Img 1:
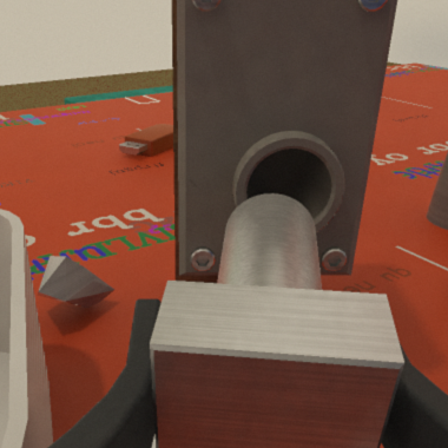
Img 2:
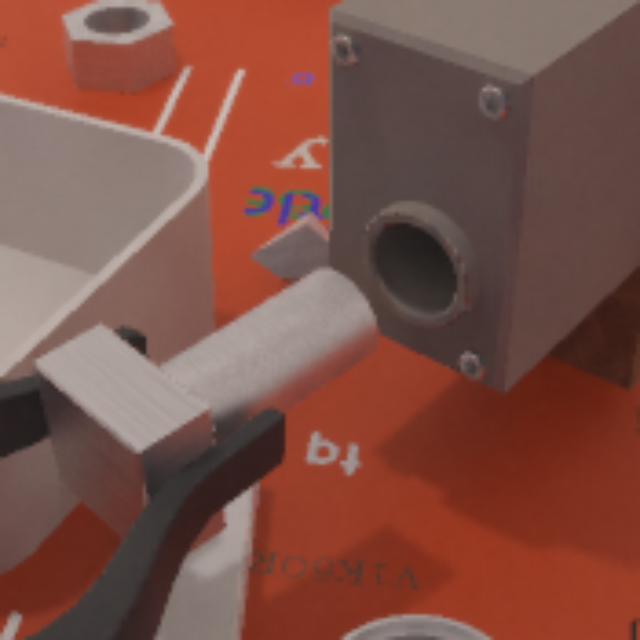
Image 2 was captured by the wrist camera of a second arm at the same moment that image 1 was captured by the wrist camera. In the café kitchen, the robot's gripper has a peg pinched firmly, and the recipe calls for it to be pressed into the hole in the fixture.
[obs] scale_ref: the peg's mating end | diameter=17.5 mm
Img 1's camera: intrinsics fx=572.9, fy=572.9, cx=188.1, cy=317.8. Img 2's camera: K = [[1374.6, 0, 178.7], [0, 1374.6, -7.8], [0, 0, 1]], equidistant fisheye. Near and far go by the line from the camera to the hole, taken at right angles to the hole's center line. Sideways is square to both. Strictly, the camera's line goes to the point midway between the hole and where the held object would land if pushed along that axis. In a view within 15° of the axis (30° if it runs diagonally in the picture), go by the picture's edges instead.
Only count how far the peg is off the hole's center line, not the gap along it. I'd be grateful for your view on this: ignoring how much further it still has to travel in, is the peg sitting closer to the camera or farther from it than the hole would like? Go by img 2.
farther
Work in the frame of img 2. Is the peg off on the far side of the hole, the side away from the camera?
Yes
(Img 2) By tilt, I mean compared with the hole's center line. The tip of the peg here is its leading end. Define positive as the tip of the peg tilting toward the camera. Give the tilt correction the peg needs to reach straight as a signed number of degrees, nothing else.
-8.2
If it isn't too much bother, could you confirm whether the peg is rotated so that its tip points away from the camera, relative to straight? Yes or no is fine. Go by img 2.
No
